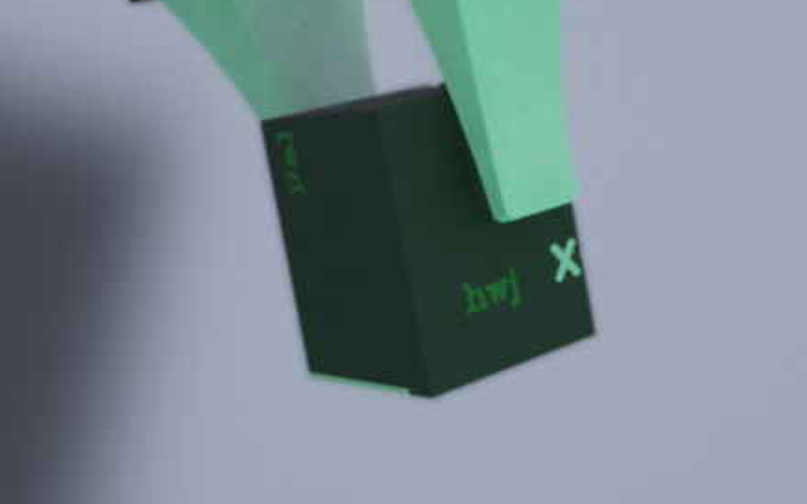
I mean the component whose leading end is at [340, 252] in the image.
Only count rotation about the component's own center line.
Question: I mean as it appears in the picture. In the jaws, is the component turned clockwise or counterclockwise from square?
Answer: Clockwise

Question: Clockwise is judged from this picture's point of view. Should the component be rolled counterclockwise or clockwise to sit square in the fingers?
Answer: Counterclockwise

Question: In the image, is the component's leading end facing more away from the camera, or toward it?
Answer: Toward

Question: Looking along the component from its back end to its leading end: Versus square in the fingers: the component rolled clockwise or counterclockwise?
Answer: Counterclockwise

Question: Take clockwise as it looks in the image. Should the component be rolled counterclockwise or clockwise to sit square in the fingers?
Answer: Counterclockwise
